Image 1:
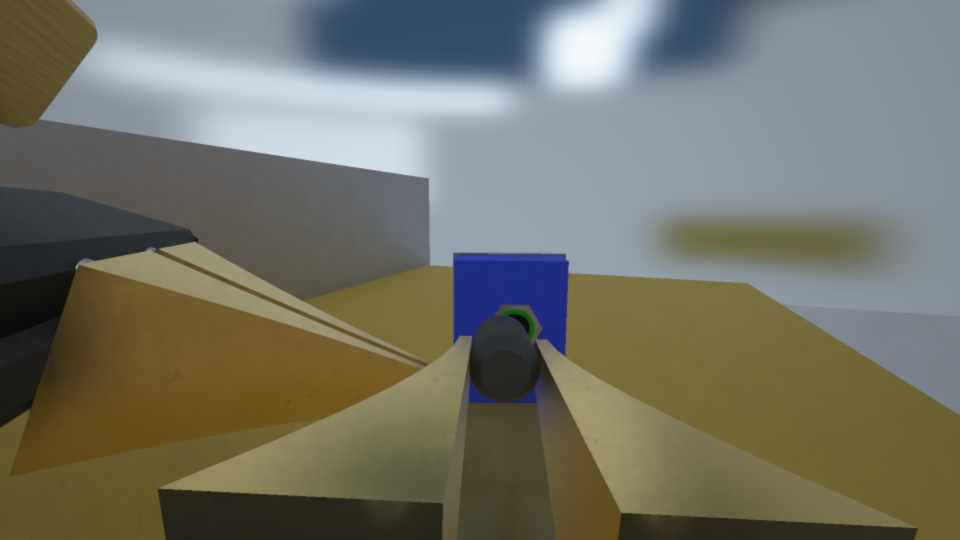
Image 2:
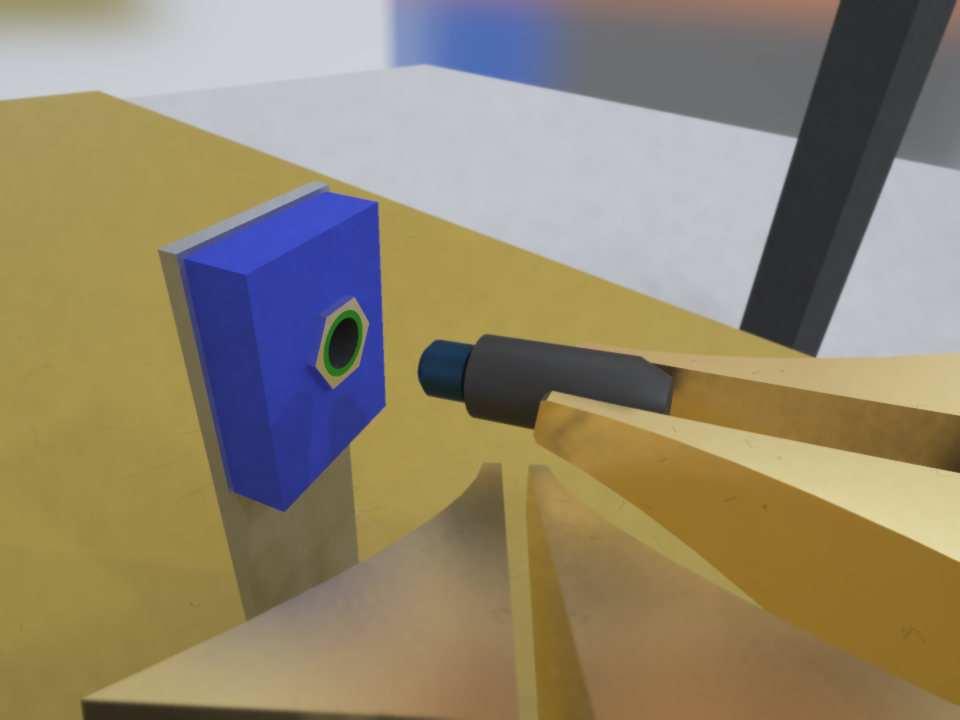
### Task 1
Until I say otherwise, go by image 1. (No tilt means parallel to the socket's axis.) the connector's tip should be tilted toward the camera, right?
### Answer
yes
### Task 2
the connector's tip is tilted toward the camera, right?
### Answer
no
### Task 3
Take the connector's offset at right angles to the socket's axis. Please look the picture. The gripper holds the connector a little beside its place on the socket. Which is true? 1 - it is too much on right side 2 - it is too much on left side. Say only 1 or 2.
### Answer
2
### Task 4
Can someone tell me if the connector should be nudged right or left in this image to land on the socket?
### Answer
It should be nudged right.
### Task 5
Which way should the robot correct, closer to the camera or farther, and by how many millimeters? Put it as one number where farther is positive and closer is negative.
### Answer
+7 mm
